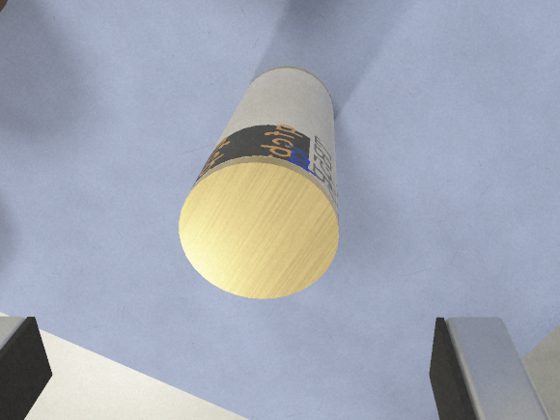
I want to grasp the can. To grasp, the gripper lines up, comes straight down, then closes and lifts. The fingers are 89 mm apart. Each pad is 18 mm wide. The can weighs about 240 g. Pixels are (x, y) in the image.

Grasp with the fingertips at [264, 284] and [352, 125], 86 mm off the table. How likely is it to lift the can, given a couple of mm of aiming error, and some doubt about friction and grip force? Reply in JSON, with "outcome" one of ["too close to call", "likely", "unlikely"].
{"outcome": "too close to call"}
